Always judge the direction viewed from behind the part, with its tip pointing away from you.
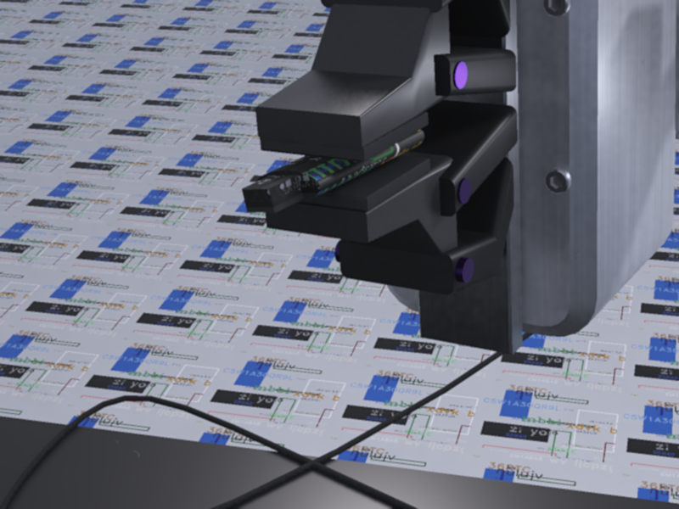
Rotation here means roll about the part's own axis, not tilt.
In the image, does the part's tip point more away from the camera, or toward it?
toward
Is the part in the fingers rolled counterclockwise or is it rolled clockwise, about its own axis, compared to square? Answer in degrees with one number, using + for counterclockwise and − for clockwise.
-9
